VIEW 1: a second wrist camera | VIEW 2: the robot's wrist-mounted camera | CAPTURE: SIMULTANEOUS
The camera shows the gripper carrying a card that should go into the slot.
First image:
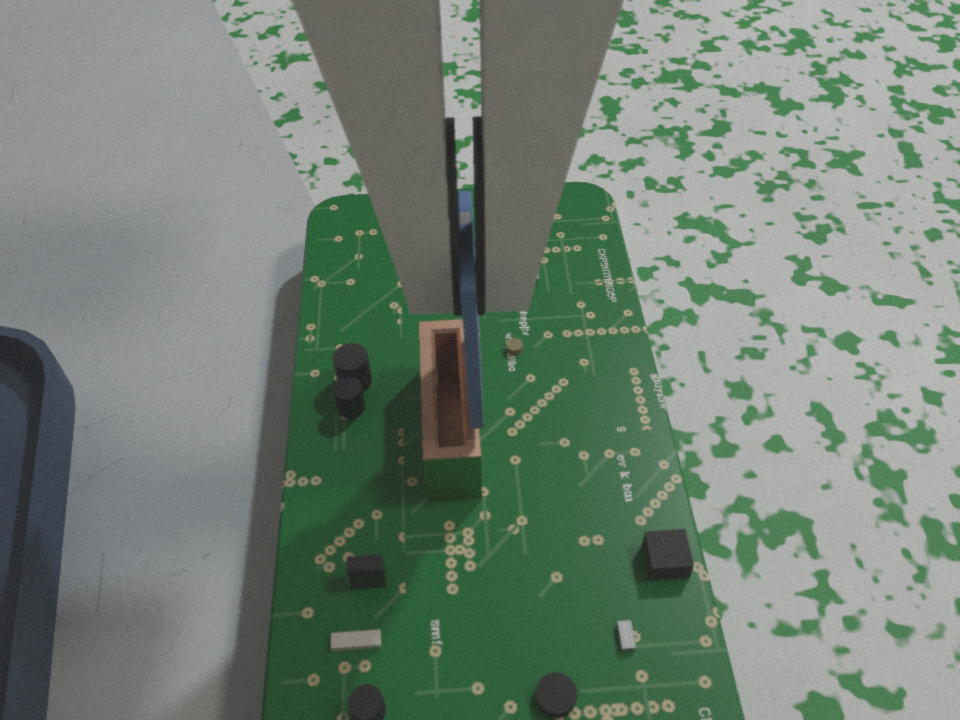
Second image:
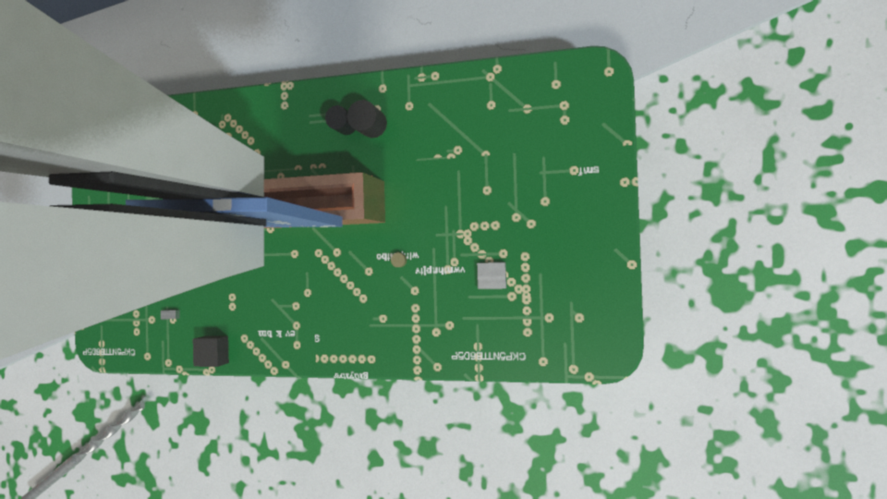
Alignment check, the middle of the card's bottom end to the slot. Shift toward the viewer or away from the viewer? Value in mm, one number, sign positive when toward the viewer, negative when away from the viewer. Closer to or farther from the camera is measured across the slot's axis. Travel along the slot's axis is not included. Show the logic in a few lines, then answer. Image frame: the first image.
The first image: leading end at [475, 377], slot at [448, 384]
The second image: leading end at [289, 222], slot at [295, 199]
Let g be the gap along the axis, d the offset away from the first image's camera, and s the offset to the right in the first image
s ≈ 5.1 mm
In the first image it looks 0.9 mm out along the axis: 0.62 g + 0.78 d - 0.02 s = 0.9
In the second image it looks 0.3 mm out along the axis: 0.49 g - 0.85 d - 0.2 s = 0.3
Solving: g = 2.1 mm, d = -0.4 mm
Answer: -0.4

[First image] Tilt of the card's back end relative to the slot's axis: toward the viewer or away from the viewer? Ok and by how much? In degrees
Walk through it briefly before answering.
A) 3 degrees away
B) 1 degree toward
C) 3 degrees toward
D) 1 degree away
Leading end at [475, 377]
30 mm back along its center line: [466, 247]
If it were straight, that would be at [470, 254]
The difference has a component of 7.4 px away from the viewer
At about 4.46 px/mm, that's 7.4 / 4.46 = 1.7 mm
Its back end leans asin(1.7 / 30) = 3° that way, so its leading end points toward the viewer
Answer: A

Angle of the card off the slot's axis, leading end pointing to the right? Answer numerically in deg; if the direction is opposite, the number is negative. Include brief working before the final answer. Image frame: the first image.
Leading end at [475, 377]
30 mm back along its center line: [466, 247]
If it were straight, that would be at [470, 254]
The difference has a component of 3.7 px to the left
At about 6.5 px/mm, that's 3.7 / 6.5 = 0.6 mm
Its back end leans asin(0.6 / 30) = 1° that way, so its leading end points to the right
Answer: +1

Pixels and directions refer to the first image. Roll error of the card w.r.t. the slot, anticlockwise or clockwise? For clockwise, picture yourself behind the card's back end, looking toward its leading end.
clockwise

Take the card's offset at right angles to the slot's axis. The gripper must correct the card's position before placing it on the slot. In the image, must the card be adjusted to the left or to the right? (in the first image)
To the left

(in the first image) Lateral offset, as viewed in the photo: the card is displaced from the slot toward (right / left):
Right
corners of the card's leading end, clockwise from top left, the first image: [468, 330], [479, 329], [483, 429], [471, 429]
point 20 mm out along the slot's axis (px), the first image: [442, 308]
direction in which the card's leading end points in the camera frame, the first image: [0.04, 0.68, 0.73]
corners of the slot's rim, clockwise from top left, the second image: [241, 193], [351, 186], [351, 206], [242, 212]
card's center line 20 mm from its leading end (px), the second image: [237, 213]
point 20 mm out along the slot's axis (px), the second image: [240, 188]
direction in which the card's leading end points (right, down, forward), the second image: [0.16, 0.03, 0.99]
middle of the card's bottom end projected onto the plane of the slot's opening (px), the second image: [294, 222]
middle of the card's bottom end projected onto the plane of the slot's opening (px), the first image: [476, 384]
